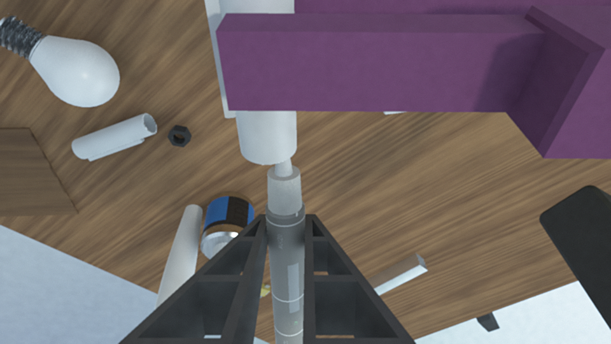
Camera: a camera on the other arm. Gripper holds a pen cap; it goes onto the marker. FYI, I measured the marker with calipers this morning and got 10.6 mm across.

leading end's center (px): (268, 147)
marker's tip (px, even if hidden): (282, 148)
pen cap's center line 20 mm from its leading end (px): (262, 73)
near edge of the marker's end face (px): (282, 150)
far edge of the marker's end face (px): (282, 145)
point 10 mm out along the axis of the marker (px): (281, 114)
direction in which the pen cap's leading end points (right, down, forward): [-0.01, 0.76, 0.65]
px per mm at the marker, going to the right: 3.6
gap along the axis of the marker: 0.44 cm
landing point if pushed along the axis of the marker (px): (269, 162)
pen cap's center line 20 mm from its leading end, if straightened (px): (263, 67)
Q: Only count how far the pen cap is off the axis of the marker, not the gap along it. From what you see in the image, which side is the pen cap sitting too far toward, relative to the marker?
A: The left
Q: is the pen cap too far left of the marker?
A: yes
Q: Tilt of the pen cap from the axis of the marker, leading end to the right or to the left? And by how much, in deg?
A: 1 deg right
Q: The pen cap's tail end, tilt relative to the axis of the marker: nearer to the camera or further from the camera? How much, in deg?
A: 10 deg nearer
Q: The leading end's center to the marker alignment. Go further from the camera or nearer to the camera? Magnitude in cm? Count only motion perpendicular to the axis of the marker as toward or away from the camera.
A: 0.82 cm further
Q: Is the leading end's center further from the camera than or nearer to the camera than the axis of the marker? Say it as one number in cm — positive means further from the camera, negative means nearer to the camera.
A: -0.82
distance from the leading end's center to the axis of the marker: 0.90 cm
